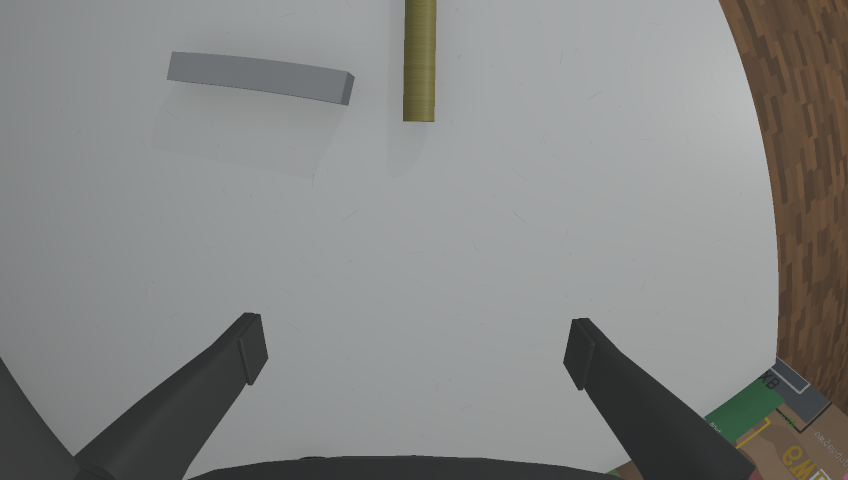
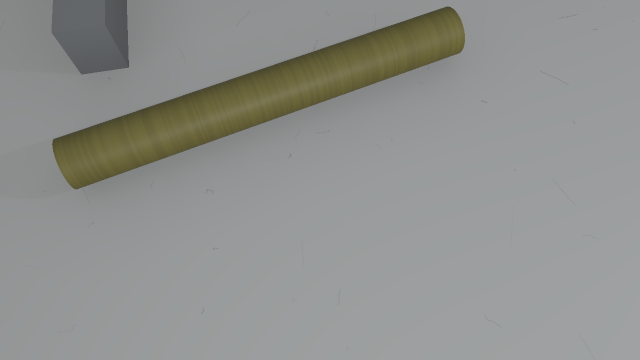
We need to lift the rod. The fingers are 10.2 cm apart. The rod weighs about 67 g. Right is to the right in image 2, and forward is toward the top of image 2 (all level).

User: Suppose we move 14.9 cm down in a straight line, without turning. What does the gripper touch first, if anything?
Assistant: Nothing
